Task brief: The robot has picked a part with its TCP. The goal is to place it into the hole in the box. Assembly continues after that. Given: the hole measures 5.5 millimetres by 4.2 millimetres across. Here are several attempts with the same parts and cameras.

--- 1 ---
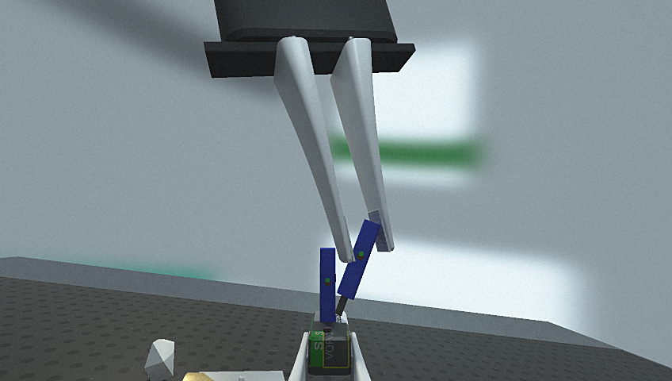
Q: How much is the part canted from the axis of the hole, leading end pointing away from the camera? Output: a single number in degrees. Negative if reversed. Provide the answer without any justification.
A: -0.5
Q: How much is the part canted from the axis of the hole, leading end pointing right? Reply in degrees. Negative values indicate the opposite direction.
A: -21.9
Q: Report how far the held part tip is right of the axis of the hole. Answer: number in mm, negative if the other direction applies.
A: 6
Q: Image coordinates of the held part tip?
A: (338, 313)

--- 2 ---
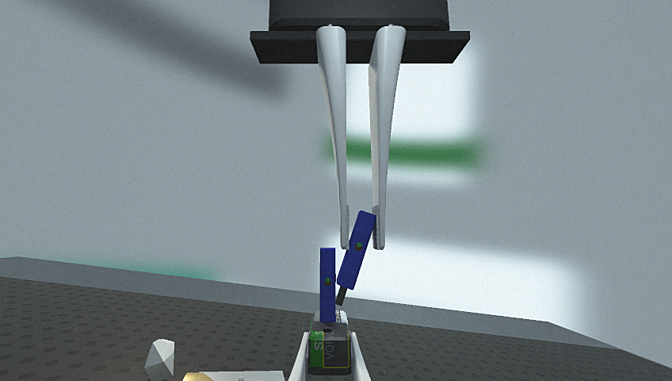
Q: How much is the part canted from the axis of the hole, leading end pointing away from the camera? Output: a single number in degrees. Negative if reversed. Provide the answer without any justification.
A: 0.9
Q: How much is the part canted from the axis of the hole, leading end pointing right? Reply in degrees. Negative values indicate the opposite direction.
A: -19.0
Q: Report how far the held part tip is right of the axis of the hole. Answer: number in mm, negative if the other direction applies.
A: 6
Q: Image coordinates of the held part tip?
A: (338, 303)

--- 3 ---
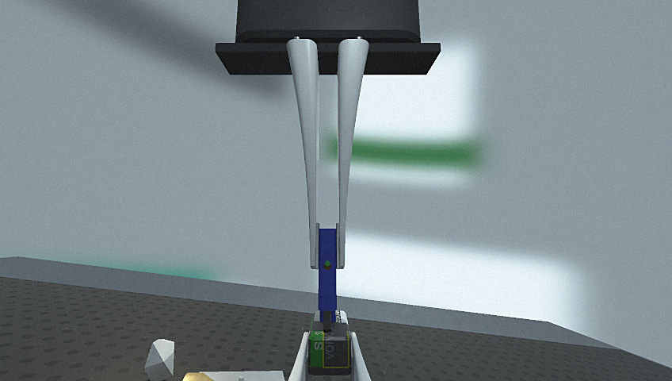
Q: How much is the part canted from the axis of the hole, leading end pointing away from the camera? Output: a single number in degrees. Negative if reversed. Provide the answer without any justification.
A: 0.0
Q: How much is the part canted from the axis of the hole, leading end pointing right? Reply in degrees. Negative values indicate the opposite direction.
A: 0.0
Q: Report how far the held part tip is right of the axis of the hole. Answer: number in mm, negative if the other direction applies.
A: 0
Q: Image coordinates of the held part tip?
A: (327, 328)

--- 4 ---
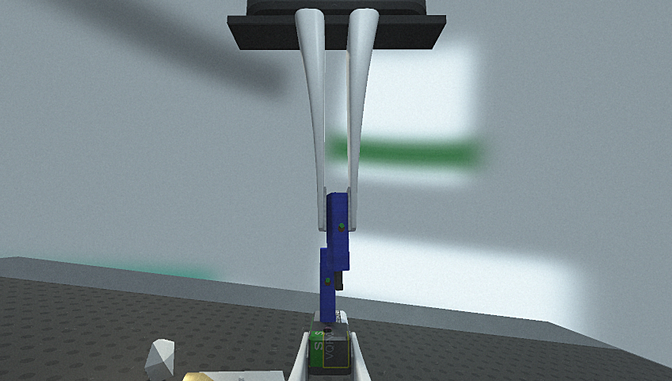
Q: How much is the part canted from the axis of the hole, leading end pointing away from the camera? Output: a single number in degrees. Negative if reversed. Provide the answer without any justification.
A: -0.1
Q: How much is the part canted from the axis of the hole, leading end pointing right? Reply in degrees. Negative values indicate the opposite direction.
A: 1.2
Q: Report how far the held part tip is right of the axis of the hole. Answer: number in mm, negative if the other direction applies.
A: 6
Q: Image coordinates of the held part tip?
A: (338, 289)

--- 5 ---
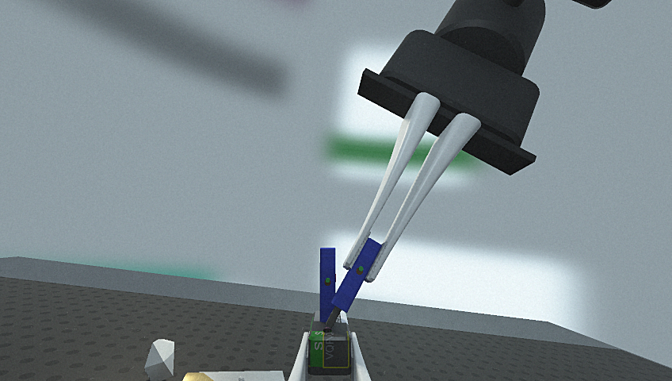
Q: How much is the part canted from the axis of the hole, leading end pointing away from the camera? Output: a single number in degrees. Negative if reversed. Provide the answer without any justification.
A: -13.5
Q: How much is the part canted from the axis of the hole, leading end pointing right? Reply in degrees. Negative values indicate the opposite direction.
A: -31.2
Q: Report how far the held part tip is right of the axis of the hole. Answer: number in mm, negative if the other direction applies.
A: 1
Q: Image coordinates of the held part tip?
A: (328, 326)

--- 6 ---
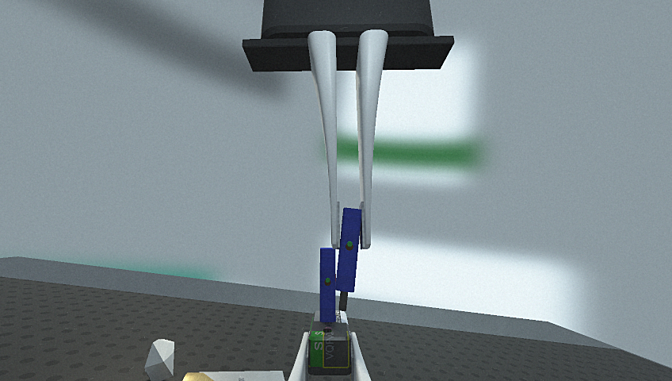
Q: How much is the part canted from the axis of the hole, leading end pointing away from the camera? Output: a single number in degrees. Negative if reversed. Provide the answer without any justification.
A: 1.7
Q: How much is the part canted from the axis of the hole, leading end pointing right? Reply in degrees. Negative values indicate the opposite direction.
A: -6.3
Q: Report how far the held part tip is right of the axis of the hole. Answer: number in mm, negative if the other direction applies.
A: 7
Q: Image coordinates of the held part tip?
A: (342, 309)

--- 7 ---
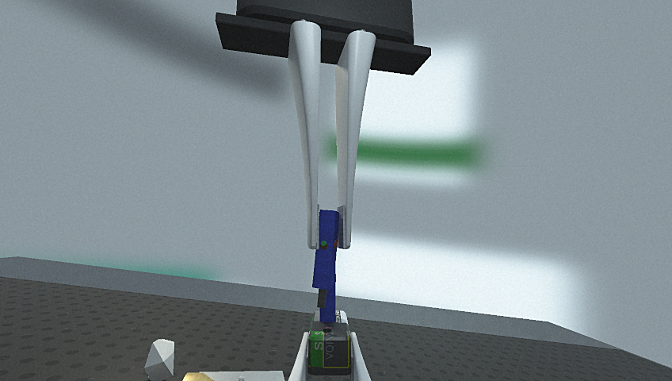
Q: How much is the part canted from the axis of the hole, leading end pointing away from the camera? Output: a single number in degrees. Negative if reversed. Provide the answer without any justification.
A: 0.1
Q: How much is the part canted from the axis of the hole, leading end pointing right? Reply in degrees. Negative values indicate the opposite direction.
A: -5.3
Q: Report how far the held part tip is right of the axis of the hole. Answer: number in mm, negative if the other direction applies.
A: -3
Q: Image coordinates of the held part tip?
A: (321, 306)
